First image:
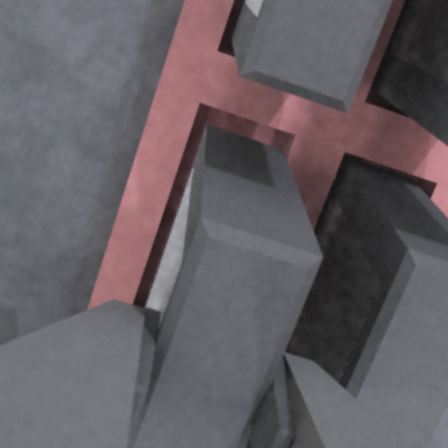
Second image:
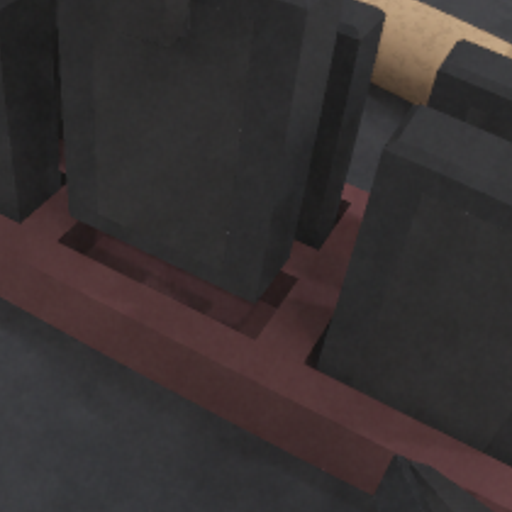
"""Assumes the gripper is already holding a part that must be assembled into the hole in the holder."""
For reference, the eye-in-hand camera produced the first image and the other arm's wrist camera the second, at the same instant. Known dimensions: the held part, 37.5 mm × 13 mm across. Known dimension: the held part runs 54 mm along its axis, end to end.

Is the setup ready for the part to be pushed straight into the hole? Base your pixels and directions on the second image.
Yes. It's lined up and straight, so slide it straight in.

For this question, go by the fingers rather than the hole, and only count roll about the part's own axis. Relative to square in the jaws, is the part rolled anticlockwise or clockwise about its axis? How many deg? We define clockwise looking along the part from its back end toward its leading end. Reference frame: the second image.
0°
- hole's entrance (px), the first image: [208, 231]
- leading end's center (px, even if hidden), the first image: [207, 239]
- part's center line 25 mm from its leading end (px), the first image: [206, 296]
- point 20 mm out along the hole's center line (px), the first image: [206, 271]
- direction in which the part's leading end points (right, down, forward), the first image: [0.01, -0.32, 0.95]
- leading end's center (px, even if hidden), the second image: [177, 240]
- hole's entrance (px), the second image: [175, 259]
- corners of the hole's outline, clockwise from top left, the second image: [56, 241], [109, 192], [299, 278], [255, 340]
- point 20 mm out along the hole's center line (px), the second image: [181, 172]
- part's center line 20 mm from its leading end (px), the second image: [183, 149]
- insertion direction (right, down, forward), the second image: [-0.06, 0.65, 0.76]
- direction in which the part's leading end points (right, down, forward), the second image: [-0.06, 0.65, 0.76]
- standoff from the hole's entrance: 5 mm
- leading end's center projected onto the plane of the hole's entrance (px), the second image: [175, 259]
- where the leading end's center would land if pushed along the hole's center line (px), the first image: [208, 231]
